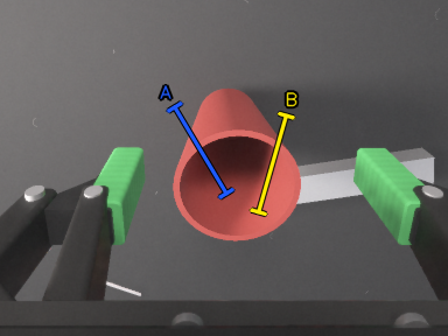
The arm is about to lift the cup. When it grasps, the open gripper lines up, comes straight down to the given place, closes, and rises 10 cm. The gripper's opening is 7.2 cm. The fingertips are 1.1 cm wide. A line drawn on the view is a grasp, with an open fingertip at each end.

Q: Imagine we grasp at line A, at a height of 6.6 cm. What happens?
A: A finger hits the cup on the way in.
